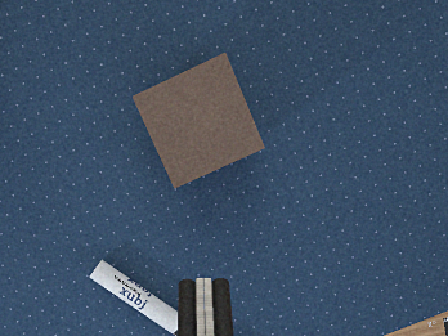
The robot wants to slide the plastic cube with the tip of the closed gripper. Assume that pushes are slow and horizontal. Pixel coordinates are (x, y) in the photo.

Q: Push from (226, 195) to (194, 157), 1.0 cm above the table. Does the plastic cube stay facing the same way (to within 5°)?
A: No.
